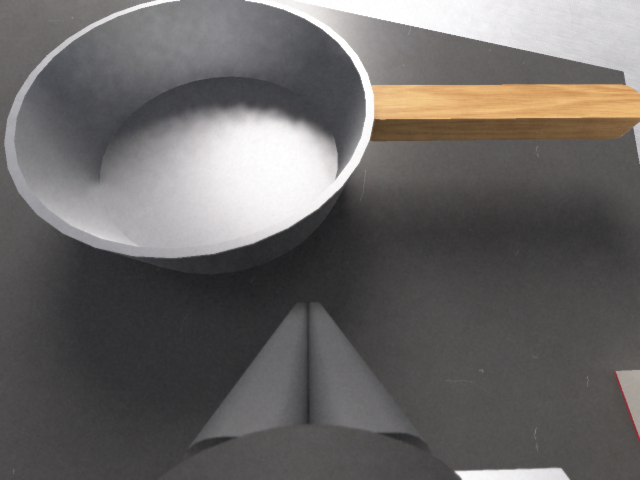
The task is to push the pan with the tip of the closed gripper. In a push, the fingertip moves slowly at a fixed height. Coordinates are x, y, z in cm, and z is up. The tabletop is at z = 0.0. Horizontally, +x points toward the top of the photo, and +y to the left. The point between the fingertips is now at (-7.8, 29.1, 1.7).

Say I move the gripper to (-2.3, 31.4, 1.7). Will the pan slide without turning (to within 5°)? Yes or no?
Yes

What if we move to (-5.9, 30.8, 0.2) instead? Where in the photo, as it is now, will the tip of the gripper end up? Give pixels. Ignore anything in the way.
(272, 284)

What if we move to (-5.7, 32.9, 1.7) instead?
(219, 269)

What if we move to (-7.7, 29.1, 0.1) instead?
(308, 325)
